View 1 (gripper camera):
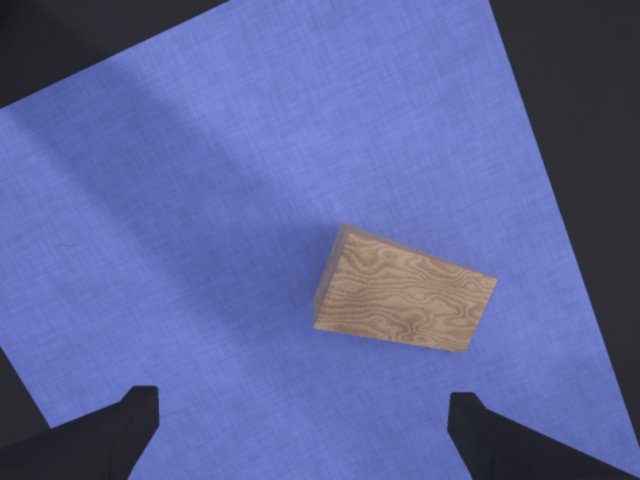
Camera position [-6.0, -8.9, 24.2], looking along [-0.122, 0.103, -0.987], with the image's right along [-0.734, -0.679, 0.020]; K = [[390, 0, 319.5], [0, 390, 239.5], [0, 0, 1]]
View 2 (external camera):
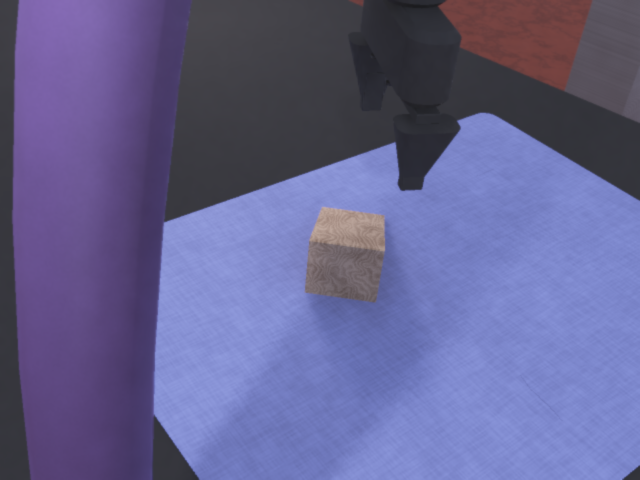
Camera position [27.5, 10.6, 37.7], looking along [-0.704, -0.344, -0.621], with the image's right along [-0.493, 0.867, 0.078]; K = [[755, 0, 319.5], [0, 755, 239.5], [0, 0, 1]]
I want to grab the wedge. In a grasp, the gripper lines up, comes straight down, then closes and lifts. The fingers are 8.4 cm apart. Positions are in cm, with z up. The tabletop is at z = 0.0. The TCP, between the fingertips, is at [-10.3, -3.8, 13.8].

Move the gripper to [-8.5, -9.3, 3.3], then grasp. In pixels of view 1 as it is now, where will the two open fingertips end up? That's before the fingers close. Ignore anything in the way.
[274, 202] and [430, 207]

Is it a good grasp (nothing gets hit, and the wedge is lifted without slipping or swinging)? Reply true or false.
false

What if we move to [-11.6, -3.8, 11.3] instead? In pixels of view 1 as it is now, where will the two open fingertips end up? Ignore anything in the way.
[214, 387] and [448, 392]

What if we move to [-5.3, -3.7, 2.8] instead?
[162, 236] and [315, 240]

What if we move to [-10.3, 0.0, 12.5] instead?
[101, 461] and [354, 465]

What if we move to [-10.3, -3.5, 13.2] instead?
[159, 403] and [433, 408]
